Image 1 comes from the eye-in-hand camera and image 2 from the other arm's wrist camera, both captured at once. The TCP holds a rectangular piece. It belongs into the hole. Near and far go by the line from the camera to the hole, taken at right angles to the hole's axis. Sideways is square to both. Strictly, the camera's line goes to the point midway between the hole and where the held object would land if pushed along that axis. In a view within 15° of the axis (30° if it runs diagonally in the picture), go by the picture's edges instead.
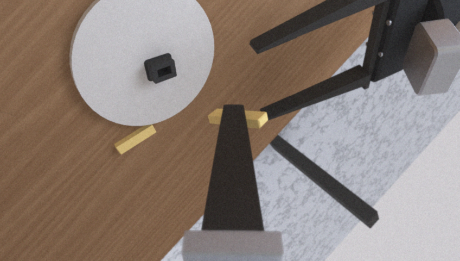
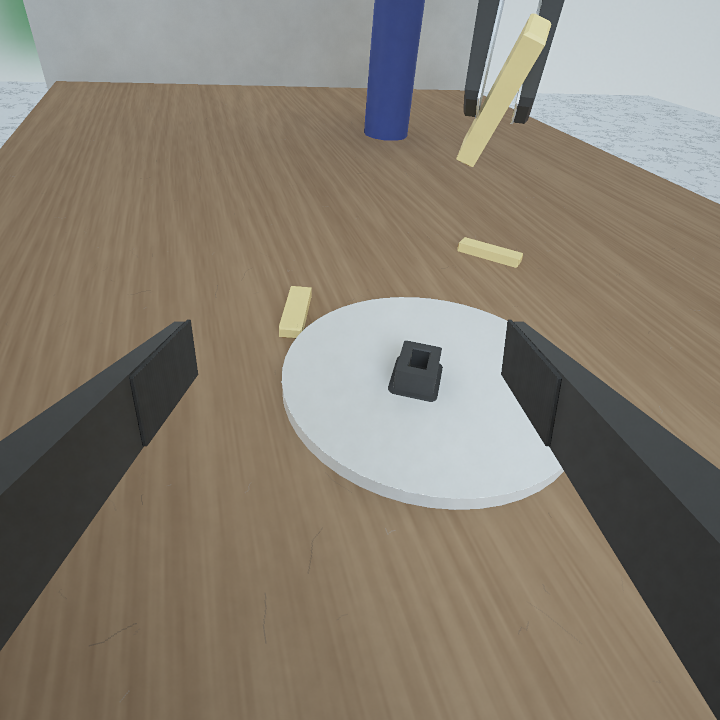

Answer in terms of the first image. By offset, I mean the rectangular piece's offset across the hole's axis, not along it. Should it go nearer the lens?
No
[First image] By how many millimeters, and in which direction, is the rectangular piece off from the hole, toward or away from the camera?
4.1 mm toward the camera
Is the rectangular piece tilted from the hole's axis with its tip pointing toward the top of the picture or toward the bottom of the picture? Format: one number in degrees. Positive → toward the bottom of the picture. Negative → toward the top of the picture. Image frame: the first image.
27
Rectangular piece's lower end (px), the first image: (212, 115)
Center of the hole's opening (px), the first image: (164, 71)
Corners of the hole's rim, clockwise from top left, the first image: (157, 70), (170, 65), (171, 73), (158, 77)
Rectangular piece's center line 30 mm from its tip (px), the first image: (249, 119)
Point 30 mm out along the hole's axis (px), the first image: (181, 86)
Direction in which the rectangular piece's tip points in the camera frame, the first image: [-0.80, -0.10, 0.59]
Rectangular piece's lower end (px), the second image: (467, 154)
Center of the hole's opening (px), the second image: (419, 358)
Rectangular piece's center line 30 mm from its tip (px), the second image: (517, 64)
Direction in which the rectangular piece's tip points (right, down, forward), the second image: [-0.25, 0.43, 0.87]
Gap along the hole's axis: 79.8 mm
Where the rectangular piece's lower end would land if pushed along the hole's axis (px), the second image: (428, 355)
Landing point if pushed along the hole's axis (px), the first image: (160, 69)
